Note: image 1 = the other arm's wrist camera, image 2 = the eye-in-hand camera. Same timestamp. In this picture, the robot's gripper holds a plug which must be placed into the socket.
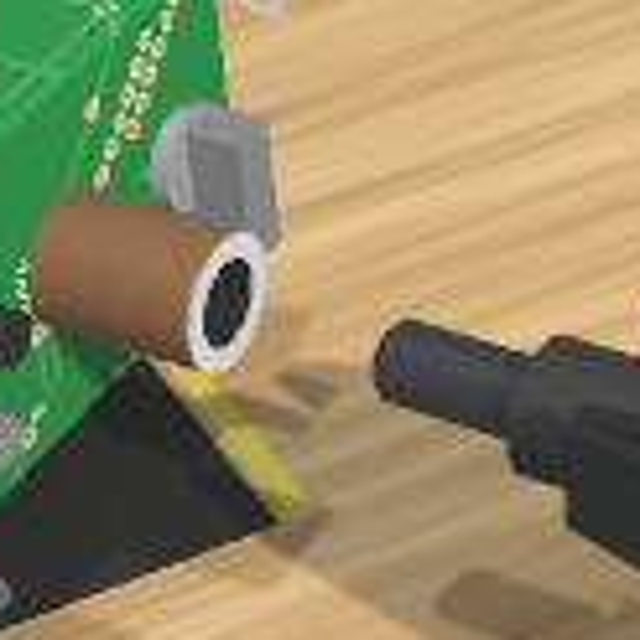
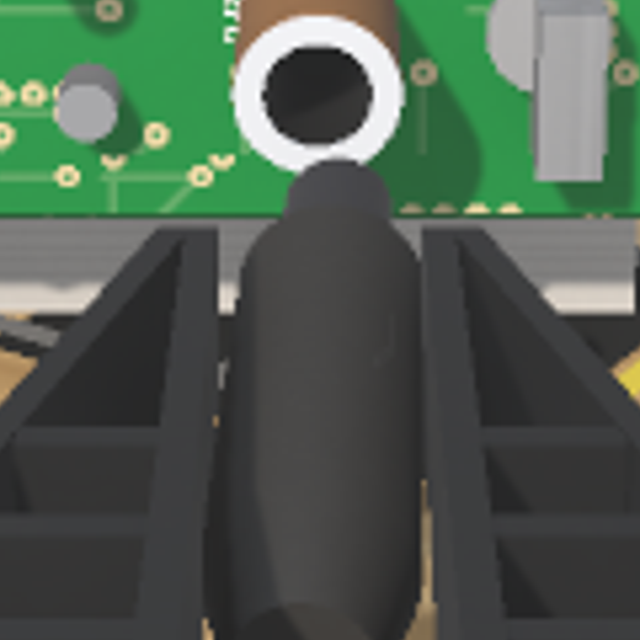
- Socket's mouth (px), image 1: (227, 303)
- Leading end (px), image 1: (387, 356)
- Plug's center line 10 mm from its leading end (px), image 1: (528, 400)
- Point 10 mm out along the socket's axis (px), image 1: (366, 342)
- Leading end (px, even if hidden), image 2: (338, 201)
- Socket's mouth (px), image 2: (317, 95)
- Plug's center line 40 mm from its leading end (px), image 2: (307, 602)
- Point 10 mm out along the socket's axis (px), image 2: (317, 166)
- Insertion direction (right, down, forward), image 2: [0.00, -0.32, 0.95]
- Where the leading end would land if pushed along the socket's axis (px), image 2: (337, 124)
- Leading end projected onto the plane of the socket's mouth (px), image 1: (239, 314)

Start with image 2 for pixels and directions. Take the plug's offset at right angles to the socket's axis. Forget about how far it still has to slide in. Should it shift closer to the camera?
Yes

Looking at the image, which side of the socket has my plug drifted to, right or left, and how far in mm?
Right, 1.1 mm

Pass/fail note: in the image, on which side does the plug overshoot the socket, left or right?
Right

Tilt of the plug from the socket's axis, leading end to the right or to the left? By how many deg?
Right, 2°

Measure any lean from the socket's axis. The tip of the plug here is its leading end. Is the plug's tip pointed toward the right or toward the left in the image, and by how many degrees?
Toward the right, 2°

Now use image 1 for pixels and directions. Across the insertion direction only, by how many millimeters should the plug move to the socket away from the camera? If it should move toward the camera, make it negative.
-1.9 mm

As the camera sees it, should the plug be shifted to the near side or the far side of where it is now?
the near side
